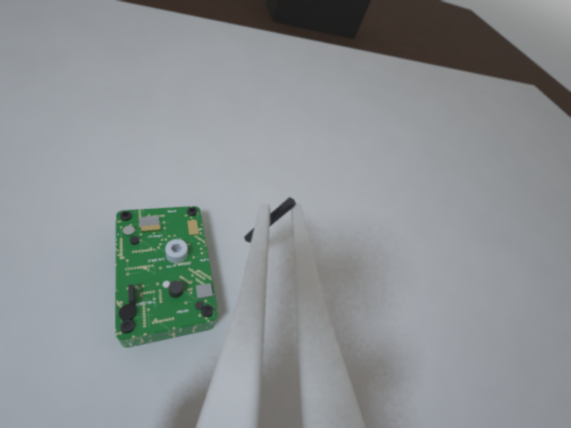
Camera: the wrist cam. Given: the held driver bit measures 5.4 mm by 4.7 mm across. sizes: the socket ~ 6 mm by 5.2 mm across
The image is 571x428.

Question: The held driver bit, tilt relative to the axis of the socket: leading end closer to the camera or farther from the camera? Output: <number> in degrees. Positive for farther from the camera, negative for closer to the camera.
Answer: -1

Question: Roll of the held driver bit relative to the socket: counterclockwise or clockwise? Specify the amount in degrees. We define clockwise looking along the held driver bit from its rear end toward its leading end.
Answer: Unclear from this view: somewhere between 37° clockwise and 10° clockwise. I'd look again from closer, or from another side.

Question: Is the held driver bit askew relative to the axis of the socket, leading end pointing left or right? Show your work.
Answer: Leading end at (247, 238)
30 mm back along its center line: (281, 210)
If it were straight, that would be at (259, 204)
The difference has a component of 23.7 px right
At about 2.15 px/mm, that's 23.7 / 2.15 = 11.0 mm
Its rear end leans asin(11.0 / 30) = 22° that way, so its leading end points left
Answer: left

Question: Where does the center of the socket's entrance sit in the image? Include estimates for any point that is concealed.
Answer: (176, 247)

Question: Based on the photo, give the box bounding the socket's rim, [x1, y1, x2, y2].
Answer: [171, 243, 182, 252]

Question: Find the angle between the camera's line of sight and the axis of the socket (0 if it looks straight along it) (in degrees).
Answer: 30°

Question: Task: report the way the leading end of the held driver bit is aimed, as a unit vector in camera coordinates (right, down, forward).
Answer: [-0.61, 0.48, 0.63]

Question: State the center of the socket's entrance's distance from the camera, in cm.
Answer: 17.6 cm

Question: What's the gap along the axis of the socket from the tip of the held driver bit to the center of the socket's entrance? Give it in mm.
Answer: 19.6 mm

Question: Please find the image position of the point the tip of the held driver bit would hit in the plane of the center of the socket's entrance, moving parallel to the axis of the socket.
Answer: (241, 256)

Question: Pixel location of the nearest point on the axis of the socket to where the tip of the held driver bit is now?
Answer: (176, 228)
